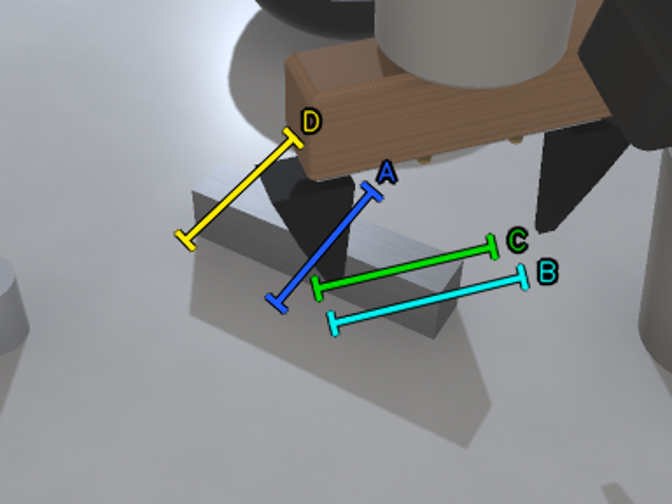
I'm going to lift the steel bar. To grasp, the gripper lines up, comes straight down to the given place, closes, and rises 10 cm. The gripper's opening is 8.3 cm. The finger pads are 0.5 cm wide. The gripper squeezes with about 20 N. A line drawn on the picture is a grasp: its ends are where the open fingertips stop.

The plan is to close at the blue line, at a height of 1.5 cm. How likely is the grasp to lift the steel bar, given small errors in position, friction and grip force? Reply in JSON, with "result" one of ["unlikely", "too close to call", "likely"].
{"result": "likely"}
